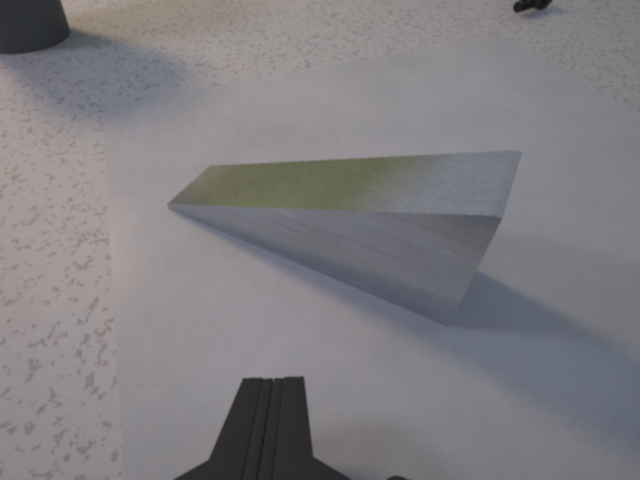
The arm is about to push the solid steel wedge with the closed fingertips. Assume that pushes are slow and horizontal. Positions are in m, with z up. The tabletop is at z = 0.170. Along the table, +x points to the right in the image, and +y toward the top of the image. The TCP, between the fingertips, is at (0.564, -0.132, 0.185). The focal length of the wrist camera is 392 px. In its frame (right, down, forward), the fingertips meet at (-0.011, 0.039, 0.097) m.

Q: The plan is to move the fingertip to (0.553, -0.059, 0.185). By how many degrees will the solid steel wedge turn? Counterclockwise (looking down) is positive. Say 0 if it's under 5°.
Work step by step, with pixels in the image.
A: The push goes from (274, 396) to (259, 196).
In the image, it goes mostly up.
The center of mass is at (352, 220).
The push's line passes left of the center of mass.
Pushing up, left of the center of mass, turns it clockwise.
Answer: -17

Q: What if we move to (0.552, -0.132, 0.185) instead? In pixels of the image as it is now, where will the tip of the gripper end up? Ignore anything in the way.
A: (224, 396)

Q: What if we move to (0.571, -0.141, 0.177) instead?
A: (302, 444)
